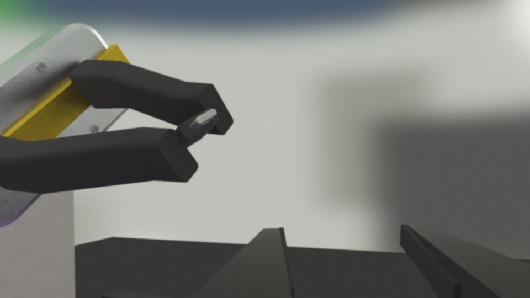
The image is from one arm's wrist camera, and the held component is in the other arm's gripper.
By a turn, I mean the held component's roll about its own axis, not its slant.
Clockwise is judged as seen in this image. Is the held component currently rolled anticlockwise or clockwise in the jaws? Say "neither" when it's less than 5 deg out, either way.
clockwise
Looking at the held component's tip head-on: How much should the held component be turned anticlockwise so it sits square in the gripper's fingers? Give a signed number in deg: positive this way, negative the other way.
17
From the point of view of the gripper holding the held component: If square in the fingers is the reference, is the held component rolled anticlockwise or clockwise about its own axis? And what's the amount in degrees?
anticlockwise, 17 deg
